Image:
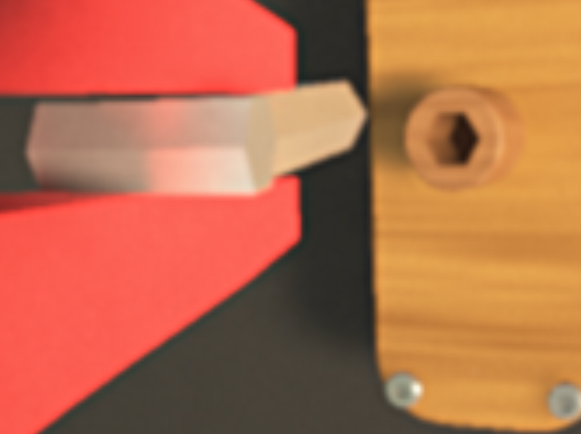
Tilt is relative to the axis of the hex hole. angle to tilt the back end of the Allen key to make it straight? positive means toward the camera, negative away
-14°

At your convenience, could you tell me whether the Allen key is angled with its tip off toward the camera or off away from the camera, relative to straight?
Away

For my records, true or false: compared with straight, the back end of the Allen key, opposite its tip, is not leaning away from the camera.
True

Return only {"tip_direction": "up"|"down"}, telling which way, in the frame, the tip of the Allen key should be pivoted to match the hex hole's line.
{"tip_direction": "down"}

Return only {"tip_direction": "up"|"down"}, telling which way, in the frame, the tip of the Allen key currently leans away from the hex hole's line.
{"tip_direction": "up"}

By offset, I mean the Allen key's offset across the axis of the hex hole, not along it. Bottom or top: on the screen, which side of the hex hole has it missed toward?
top
